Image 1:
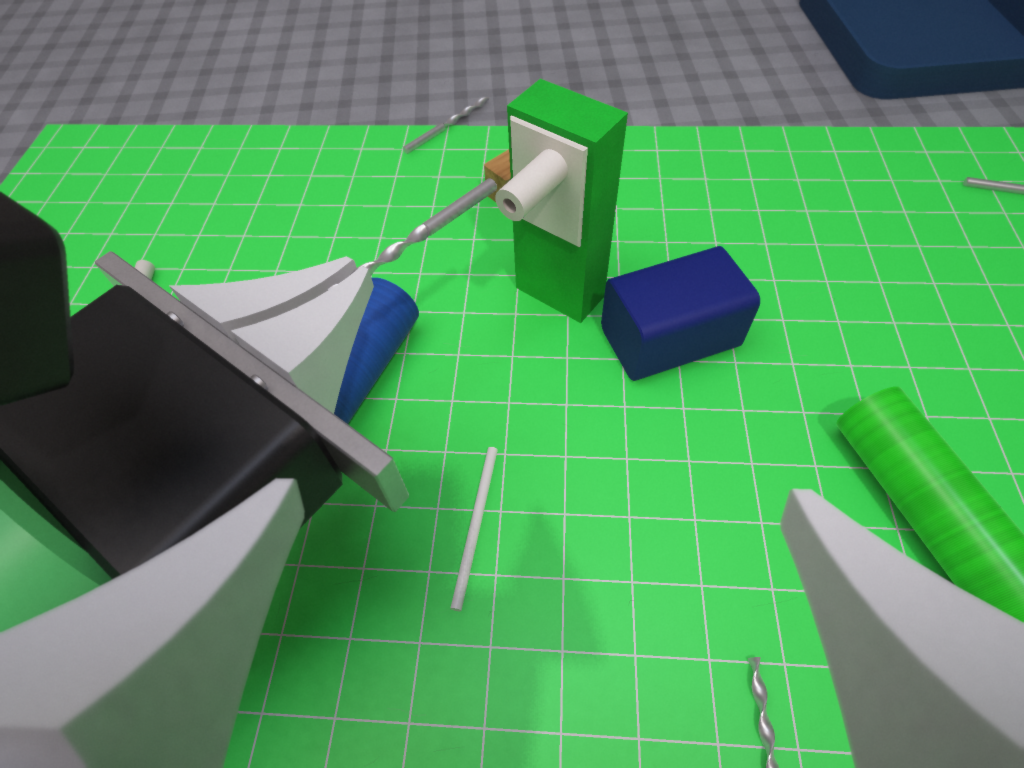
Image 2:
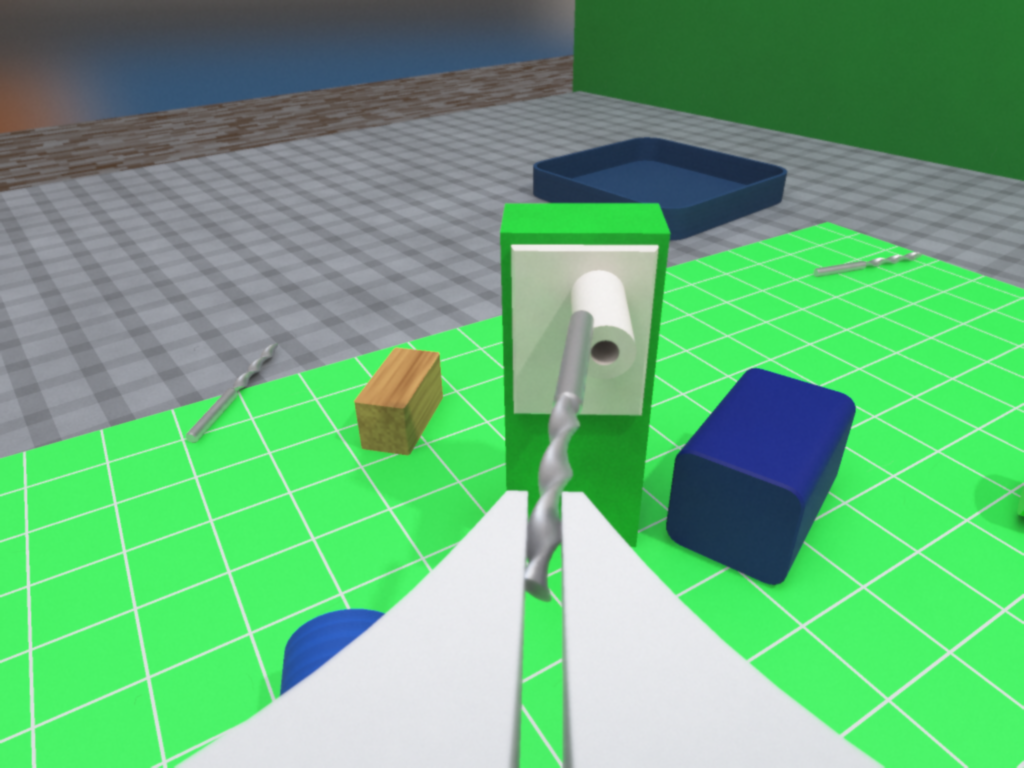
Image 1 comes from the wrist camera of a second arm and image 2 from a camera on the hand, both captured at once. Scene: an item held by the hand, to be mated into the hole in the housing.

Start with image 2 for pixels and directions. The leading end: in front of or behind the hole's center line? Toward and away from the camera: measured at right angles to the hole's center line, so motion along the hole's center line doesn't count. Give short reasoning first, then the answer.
Image 2: leading end at (582, 320), hole at (604, 352)
Image 1: leading end at (492, 184), hole at (509, 205)
Let g be the gap along the axis, d the offset away from image 2's camera, and s the offset to the right in image 2
s ≈ -3.7 mm
In image 2 it looks -6.7 mm out along the axis: 0.5 g + 0.86 d + 0.02 s = -6.7
In image 1 it looks -0.4 mm out along the axis: 0.81 g + 0.42 d - 0.41 s = -0.4
Solving: g = 2.3 mm, d = -9.1 mm
Final answer: in front
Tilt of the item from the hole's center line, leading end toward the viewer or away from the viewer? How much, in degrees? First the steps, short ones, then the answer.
If it were straight, the item would be seen about 28° from end-on
It's seen about 27° from end-on
Its back end leans 28 - 27 = 1° toward the viewer, so its leading end points away from the viewer
Final answer: away, 1°
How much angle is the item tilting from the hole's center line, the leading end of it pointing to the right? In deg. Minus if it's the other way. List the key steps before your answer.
Leading end at (582, 320)
50 mm back along its center line: (553, 488)
If it were straight, that would be at (596, 495)
The difference has a component of 41.7 px to the left
At about 7.58 px/mm, that's 41.7 / 7.58 = 5.5 mm
Its back end leans asin(5.5 / 50) = 6° that way, so its leading end points to the right
Final answer: 6
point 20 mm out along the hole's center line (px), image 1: (473, 239)
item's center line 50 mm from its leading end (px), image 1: (377, 263)
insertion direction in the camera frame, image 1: [0.61, -0.68, 0.42]
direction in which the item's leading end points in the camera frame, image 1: [0.69, -0.61, 0.39]
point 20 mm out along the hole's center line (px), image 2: (612, 409)
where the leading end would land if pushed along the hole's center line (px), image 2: (582, 314)
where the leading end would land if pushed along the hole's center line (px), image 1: (496, 180)
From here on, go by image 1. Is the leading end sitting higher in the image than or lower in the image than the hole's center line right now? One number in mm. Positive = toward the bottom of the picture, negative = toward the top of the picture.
-9.1
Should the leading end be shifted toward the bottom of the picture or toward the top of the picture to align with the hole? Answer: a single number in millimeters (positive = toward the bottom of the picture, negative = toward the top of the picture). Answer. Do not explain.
9.1
